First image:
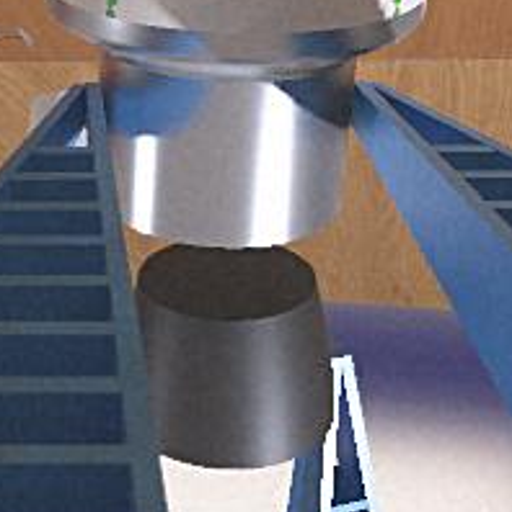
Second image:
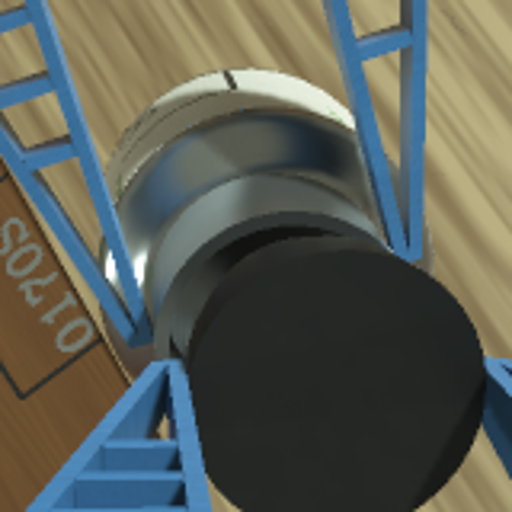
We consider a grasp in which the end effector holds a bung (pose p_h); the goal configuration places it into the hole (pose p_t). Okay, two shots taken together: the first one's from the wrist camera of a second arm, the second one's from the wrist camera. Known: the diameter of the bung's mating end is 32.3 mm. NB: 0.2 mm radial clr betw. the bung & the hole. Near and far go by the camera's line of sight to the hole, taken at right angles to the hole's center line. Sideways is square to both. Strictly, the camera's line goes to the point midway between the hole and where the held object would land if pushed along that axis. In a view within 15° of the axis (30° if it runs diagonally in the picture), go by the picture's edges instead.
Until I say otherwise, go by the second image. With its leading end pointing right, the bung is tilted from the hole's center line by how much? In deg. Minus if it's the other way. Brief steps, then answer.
Leading end at (302, 341)
20 mm back along its center line: (331, 390)
If it were straight, that would be at (323, 395)
The difference has a component of 8.7 px right
At about 8.79 px/mm, that's 8.7 / 8.79 = 1.0 mm
Its back end leans asin(1.0 / 20) = 3° that way, so its leading end points left
Answer: -3
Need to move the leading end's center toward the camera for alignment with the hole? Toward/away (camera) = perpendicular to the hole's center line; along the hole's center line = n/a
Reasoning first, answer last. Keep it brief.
The second image: leading end at (302, 341), hole at (288, 343)
The first image: leading end at (226, 276), hole at (217, 190)
Let g be the gap along the axis, d the offset away from the second image's camera, and s the offset to the right in the second image
s ≈ 1.8 mm
In the second image it looks 0.4 mm out along the axis: 0.33 g + 0.94 d - 0.01 s = 0.4
In the first image it looks 13.0 mm out along the axis: 0.9 g - 0.42 d - 0.03 s = 13.0
Solving: g = 12.6 mm, d = -4.0 mm
Answer: no
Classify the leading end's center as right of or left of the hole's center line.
right
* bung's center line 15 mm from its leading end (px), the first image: (225, 359)
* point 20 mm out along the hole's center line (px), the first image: (210, 304)
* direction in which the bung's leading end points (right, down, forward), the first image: [-0.06, -0.92, -0.40]
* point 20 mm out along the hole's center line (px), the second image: (306, 393)
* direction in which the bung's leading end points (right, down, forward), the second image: [-0.04, -0.37, 0.93]
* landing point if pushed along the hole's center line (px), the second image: (291, 312)
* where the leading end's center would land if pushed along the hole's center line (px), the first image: (231, 202)
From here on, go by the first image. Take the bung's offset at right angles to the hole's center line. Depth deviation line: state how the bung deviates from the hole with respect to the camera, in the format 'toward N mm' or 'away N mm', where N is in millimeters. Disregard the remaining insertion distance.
toward 3.8 mm
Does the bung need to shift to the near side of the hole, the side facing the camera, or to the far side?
far
